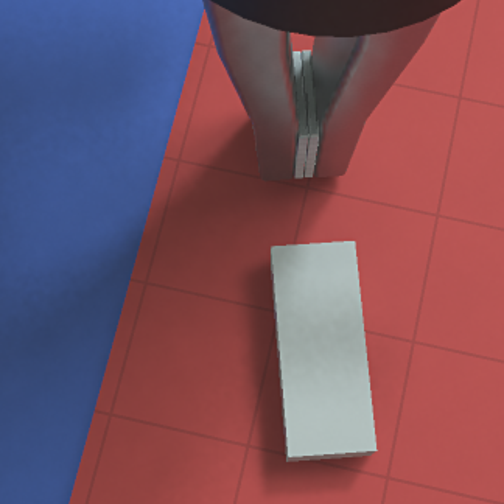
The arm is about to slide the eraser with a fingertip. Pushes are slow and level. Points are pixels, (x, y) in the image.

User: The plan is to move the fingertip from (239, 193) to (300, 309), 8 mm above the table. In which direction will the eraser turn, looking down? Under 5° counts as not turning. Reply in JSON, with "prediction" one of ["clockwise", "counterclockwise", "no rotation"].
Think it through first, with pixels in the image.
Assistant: In the image, it goes mostly down.
The center of mass is at (320, 350).
The push's line passes through the center of mass.
Pushing down, through the center of mass, slides it with almost no turn.
Answer: {"prediction": "no rotation"}
